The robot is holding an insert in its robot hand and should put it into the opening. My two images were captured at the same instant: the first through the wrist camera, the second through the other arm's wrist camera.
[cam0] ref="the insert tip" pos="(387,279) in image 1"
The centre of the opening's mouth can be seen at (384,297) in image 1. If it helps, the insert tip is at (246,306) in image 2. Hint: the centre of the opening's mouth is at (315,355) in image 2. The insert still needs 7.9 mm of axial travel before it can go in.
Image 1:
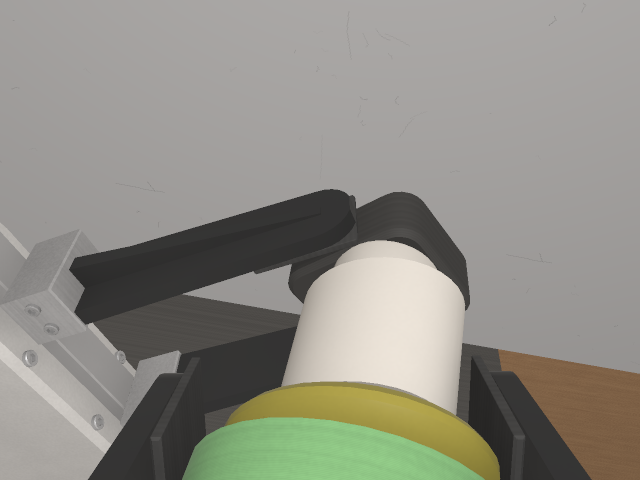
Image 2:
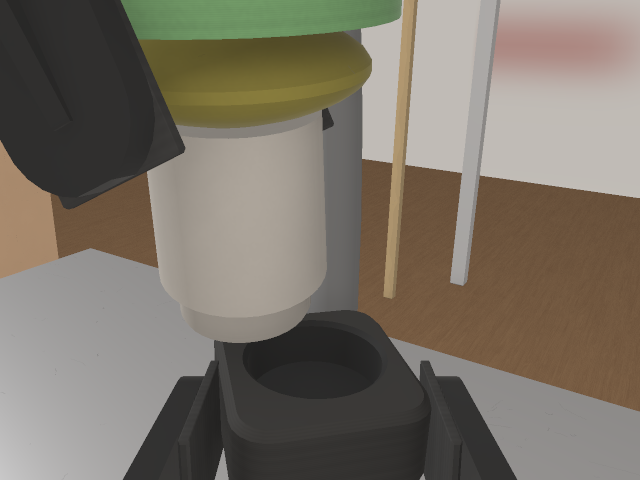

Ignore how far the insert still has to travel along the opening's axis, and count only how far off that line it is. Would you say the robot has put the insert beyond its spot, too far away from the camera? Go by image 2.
Yes
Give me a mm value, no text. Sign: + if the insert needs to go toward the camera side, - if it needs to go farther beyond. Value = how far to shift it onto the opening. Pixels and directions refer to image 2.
6
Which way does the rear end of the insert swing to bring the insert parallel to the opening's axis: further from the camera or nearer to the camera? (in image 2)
Further
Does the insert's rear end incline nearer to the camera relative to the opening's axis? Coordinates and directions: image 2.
Yes
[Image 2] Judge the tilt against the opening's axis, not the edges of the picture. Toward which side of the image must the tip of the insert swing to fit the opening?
Left
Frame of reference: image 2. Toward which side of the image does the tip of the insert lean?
Right
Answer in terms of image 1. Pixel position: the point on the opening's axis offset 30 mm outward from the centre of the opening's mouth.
(381,392)
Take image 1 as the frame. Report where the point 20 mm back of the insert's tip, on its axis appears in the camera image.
(375,343)
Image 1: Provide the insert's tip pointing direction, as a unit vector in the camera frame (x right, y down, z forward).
[0.21, -0.66, 0.72]
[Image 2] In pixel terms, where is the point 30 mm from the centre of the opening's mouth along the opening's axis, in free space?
(319,215)
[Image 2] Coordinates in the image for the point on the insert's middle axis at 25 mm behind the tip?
(238,193)
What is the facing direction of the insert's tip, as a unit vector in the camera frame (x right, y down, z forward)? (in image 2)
[0.01, 0.89, 0.45]
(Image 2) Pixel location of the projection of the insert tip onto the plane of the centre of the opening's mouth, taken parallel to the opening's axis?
(247,339)
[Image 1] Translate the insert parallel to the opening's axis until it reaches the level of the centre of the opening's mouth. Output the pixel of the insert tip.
(387,256)
